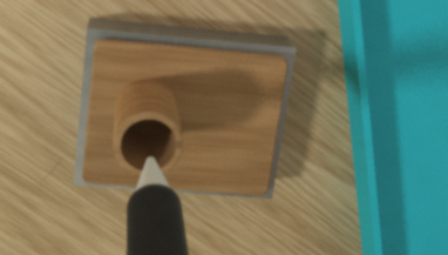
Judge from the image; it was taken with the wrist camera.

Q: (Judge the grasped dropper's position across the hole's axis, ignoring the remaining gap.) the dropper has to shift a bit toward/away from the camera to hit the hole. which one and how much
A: toward, 1 mm
